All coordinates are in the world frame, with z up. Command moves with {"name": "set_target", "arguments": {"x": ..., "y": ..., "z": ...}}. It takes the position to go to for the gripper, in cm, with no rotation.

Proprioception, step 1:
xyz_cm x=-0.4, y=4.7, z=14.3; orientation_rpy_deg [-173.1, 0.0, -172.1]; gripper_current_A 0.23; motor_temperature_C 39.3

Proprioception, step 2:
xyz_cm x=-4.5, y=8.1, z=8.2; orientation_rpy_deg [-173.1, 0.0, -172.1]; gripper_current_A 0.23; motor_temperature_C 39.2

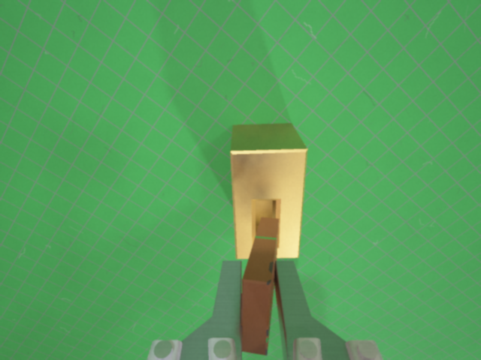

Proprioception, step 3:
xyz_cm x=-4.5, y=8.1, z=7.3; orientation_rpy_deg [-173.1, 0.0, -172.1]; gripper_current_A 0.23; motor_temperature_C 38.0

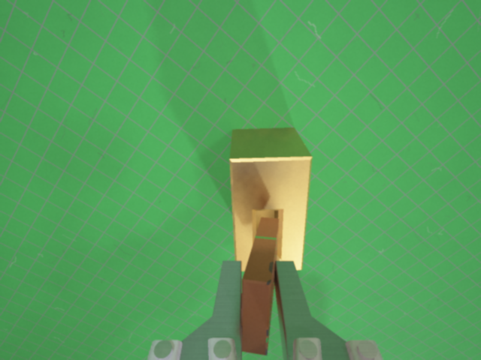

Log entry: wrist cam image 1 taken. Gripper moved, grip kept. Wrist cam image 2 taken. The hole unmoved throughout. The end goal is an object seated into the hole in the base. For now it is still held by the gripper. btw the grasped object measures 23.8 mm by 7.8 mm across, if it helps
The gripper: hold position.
{"name": "set_target", "arguments": {"x": -4.5, "y": 8.1, "z": 7.3}}

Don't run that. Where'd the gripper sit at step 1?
x=-0.4, y=4.7, z=14.3
